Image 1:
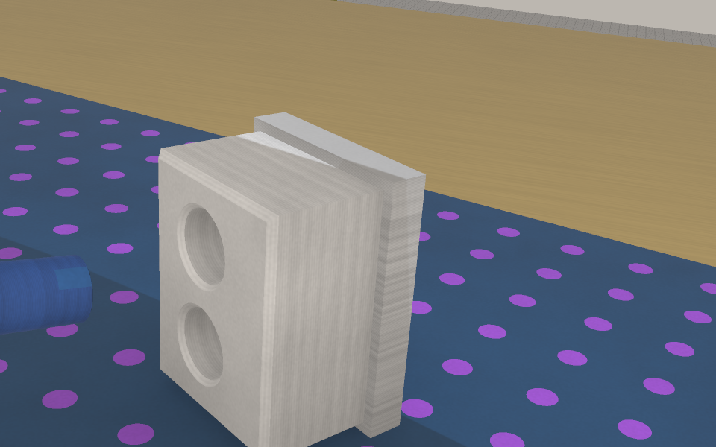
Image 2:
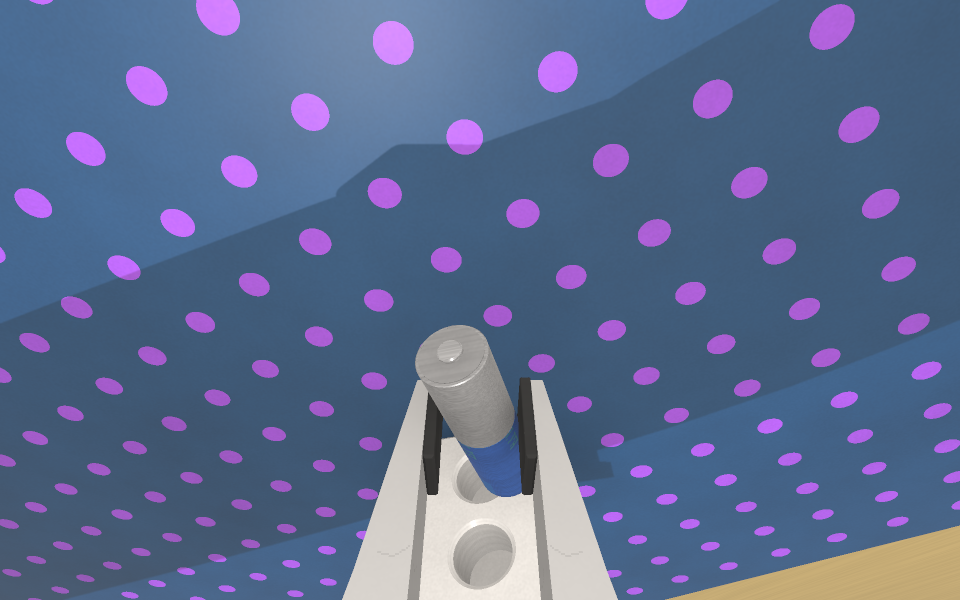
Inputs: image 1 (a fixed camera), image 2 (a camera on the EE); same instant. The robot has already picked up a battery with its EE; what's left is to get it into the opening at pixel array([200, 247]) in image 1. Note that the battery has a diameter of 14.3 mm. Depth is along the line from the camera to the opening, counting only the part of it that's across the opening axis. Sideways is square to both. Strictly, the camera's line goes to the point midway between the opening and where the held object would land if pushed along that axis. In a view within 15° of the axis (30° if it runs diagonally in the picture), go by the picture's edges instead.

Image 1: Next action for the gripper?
Swing the battery's rear end 7° down in the image and 3° away from the camera, pivoting on its leading end. Move the battery 2.1 mm up in the image and 16.0 mm toward the camera. Then slide it straight in.
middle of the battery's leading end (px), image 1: (79, 288)
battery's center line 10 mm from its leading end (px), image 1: (31, 294)
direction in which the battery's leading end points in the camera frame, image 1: [0.76, -0.07, 0.64]
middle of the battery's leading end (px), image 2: (508, 469)
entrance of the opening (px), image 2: (481, 551)
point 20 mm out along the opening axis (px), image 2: (458, 514)
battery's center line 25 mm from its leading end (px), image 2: (483, 420)
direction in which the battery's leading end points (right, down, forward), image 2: [0.25, 0.66, 0.71]
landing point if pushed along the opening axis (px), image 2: (526, 511)
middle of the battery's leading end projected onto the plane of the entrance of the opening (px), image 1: (168, 265)

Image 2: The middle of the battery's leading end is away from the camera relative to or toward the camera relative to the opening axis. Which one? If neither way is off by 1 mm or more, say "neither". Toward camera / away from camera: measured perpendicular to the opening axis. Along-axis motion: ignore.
away
